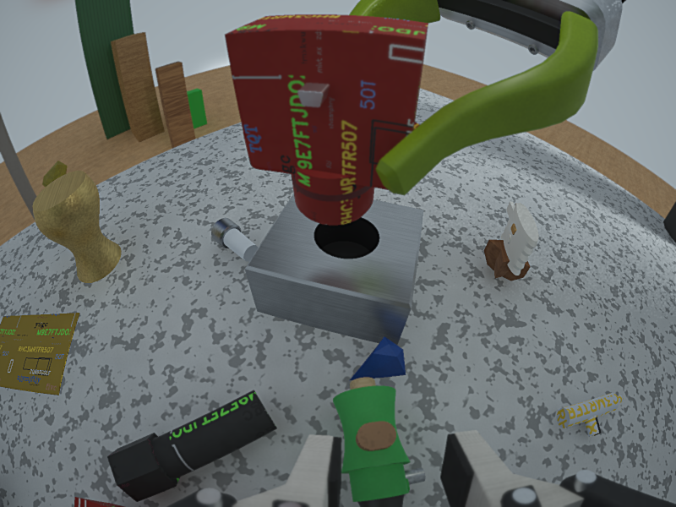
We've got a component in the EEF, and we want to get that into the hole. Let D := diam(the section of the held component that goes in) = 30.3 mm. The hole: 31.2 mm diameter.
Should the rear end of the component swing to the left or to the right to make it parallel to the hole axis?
right
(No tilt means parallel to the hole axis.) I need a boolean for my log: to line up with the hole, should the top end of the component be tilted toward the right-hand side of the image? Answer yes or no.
yes
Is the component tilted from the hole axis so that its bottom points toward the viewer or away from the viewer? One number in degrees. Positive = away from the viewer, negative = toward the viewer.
6.8
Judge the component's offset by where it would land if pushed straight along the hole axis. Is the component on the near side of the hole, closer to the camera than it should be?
Yes
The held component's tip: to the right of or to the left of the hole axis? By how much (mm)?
left, 6.1 mm
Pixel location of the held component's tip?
(334, 197)
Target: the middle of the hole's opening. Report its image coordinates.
(346, 234)
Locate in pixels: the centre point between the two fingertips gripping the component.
(329, 138)
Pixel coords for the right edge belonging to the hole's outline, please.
(379, 236)
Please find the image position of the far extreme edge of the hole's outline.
(347, 214)
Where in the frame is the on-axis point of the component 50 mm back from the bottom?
(331, 73)
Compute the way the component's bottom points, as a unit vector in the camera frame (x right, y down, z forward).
[0.00, 0.61, 0.79]
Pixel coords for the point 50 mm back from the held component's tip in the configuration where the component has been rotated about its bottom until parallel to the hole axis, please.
(339, 68)
